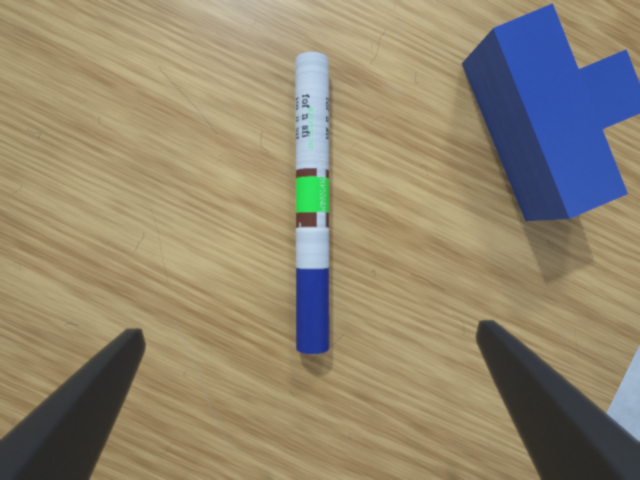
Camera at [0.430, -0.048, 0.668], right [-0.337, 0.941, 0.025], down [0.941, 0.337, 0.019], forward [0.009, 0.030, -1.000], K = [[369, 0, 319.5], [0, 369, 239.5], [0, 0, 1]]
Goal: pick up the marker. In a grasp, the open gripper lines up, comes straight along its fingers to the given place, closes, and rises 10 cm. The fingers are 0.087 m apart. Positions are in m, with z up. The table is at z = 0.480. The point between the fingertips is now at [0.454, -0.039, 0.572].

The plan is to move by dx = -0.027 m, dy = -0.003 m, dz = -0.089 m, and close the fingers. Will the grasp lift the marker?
Yes.

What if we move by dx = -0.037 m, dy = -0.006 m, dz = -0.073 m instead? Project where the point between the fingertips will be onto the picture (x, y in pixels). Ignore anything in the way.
[326, 208]
